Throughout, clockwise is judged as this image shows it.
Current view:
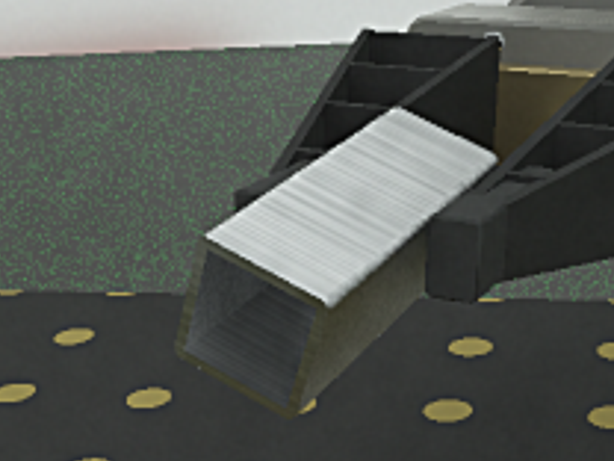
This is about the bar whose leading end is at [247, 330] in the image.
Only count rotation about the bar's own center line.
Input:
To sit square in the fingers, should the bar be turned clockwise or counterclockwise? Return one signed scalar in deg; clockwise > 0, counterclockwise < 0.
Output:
-20
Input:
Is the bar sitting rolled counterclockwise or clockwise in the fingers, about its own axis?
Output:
clockwise
